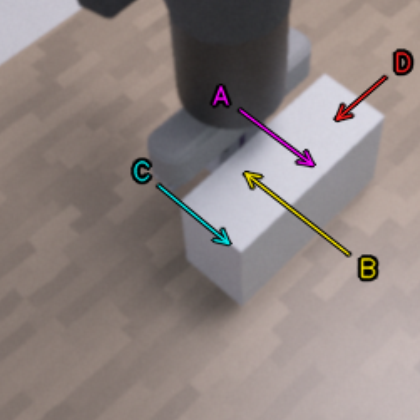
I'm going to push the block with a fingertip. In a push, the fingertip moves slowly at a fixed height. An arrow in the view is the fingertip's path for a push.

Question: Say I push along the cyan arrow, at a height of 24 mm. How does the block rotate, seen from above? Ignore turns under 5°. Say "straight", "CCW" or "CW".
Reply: CCW
